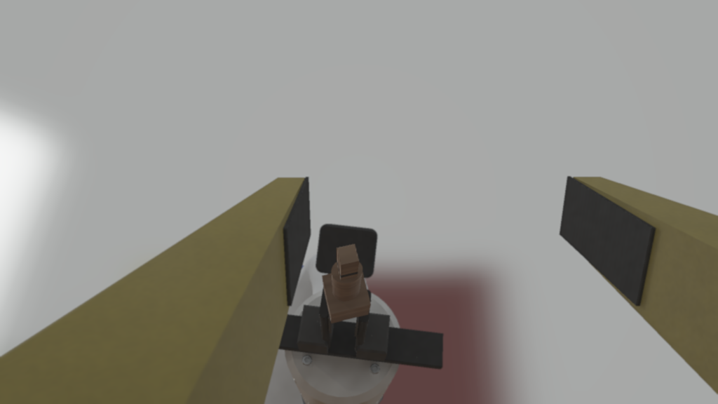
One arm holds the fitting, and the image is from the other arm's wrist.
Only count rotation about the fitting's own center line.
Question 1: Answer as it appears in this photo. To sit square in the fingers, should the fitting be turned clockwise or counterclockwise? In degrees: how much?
clockwise, 21°
